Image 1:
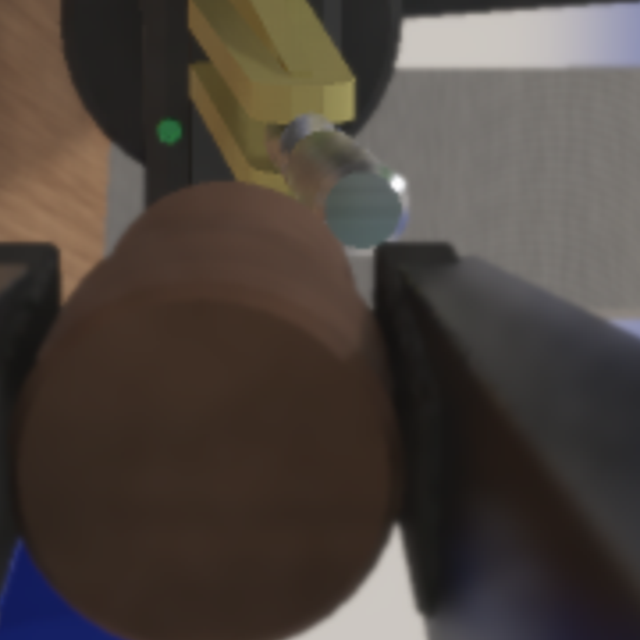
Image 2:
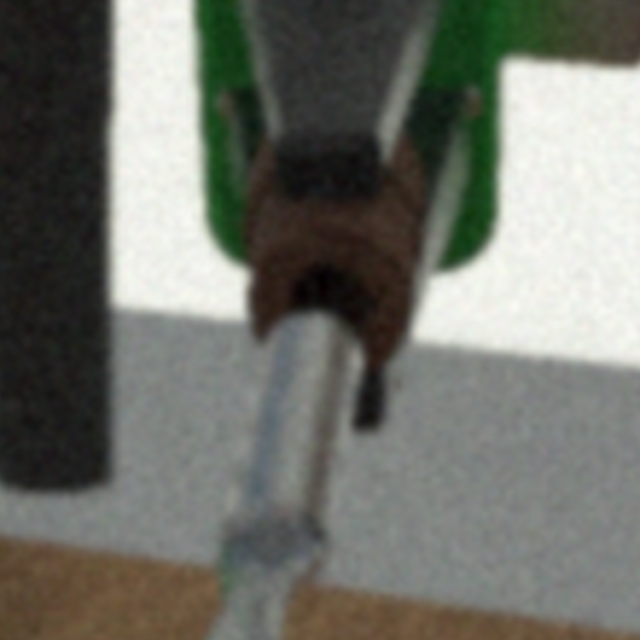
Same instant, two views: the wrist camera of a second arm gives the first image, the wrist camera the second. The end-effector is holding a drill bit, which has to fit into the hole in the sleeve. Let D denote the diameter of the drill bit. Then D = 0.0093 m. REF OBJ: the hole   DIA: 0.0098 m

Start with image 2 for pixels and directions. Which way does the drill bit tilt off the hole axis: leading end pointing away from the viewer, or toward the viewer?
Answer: toward
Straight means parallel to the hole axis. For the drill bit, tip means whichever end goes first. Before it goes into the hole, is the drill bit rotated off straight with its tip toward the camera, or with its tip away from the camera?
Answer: It's rotated with its tip toward the camera.
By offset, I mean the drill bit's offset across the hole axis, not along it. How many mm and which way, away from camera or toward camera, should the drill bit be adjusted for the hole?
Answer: 11 mm away from the camera.
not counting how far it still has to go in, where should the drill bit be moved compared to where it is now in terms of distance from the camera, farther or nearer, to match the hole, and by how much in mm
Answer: farther, 11 mm
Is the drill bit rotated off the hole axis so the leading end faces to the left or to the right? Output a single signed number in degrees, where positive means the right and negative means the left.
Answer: 4
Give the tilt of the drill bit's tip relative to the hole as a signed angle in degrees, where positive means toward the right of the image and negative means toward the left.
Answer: +4°
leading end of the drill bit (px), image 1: [362, 210]
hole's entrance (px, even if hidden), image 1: [228, 307]
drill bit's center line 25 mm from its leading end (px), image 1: [335, 180]
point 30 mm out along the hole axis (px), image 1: [241, 224]
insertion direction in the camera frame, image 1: [-0.03, 0.28, -0.96]
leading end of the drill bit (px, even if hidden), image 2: [313, 352]
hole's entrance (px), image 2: [329, 306]
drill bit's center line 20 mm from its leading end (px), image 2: [291, 459]
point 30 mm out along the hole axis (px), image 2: [322, 419]
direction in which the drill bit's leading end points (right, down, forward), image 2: [0.07, -0.64, 0.77]
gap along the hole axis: 39 mm
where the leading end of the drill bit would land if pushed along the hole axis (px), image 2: [323, 209]
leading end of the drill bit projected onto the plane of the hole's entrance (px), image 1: [379, 314]
